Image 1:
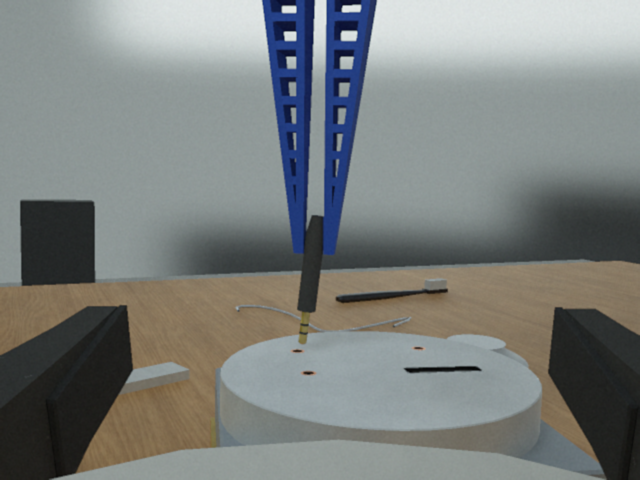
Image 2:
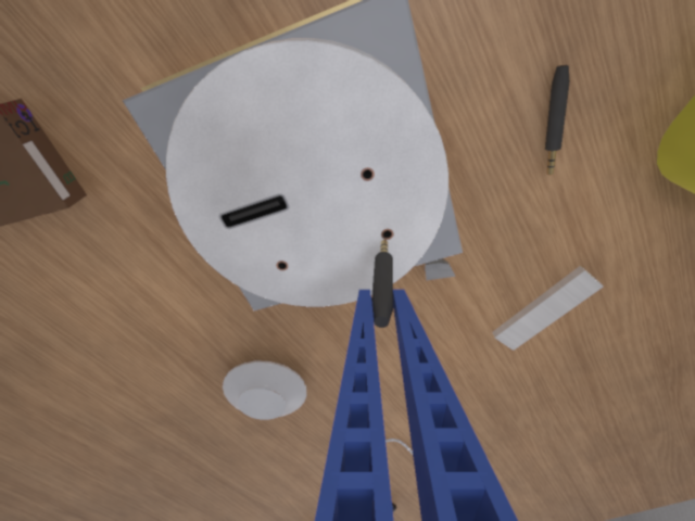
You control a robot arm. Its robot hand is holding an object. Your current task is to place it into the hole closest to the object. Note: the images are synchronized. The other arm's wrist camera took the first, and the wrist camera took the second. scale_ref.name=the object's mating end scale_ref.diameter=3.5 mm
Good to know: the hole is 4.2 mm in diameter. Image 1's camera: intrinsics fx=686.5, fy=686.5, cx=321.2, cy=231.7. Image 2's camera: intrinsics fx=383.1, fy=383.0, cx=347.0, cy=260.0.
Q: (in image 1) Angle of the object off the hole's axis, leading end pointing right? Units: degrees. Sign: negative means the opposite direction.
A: -6
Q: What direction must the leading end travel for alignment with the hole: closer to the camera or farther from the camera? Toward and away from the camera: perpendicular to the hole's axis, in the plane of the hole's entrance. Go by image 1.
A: closer
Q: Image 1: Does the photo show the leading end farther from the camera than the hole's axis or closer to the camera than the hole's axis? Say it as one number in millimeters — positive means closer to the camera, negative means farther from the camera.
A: -2.4
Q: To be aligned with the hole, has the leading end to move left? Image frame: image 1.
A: yes
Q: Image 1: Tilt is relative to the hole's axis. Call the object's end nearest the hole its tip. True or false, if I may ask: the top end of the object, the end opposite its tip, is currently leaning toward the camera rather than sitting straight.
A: True
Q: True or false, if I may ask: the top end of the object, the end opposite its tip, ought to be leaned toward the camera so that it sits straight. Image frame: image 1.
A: False
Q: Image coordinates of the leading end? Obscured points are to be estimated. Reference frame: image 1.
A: (302, 343)
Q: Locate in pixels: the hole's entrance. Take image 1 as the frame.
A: (297, 351)
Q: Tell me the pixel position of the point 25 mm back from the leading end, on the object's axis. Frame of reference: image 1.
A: (309, 283)
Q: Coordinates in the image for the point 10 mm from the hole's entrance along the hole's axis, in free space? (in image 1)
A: (298, 327)
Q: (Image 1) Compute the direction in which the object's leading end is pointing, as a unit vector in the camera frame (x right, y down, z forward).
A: [-0.12, 0.98, 0.12]
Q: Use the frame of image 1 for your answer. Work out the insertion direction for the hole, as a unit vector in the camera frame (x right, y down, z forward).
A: [-0.03, 0.99, 0.10]
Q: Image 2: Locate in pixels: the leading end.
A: (384, 242)
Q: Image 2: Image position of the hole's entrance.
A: (387, 234)
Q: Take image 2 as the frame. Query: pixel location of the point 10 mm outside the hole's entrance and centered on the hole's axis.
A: (389, 245)
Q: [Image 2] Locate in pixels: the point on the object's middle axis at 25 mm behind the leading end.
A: (383, 274)
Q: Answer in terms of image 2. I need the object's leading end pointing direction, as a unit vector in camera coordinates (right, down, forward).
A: [0.10, -0.53, 0.84]
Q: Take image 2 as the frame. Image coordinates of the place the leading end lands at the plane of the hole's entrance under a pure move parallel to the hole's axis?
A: (384, 239)
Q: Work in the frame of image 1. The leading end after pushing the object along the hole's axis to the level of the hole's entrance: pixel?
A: (302, 349)
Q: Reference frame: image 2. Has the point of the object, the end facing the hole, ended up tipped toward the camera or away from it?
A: Away from it
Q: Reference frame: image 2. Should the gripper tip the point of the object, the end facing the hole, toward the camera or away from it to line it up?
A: Toward the camera
